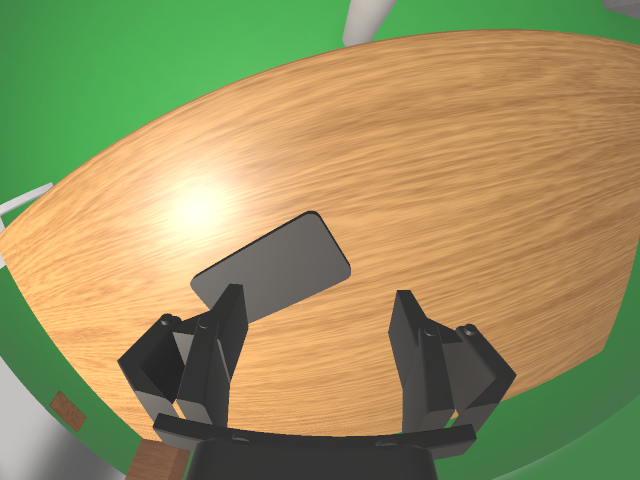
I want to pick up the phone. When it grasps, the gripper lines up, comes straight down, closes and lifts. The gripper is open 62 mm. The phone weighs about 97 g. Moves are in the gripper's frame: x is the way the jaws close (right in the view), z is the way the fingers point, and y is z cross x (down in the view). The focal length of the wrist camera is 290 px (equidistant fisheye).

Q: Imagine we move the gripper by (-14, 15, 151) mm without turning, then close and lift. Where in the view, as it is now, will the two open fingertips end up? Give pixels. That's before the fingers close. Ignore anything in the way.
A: (272, 217) and (340, 219)

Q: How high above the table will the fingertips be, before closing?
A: 6 mm

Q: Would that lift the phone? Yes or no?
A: No

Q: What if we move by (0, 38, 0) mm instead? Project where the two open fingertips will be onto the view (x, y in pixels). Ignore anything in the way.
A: (255, 366) and (378, 370)

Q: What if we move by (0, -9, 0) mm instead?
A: (242, 290) and (394, 295)
